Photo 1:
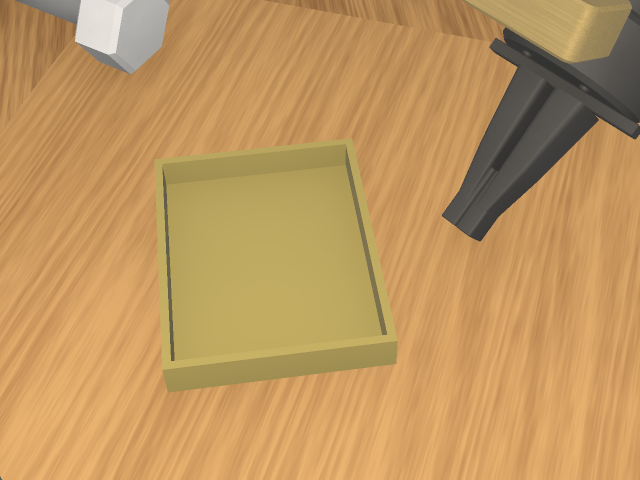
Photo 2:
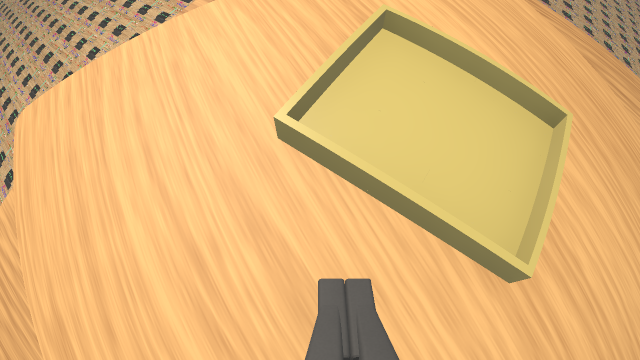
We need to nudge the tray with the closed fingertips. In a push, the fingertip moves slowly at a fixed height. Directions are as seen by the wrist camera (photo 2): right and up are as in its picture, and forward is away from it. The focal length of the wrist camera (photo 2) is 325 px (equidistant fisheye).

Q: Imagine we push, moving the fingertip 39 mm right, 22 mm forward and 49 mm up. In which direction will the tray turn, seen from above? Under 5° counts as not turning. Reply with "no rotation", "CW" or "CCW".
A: no rotation
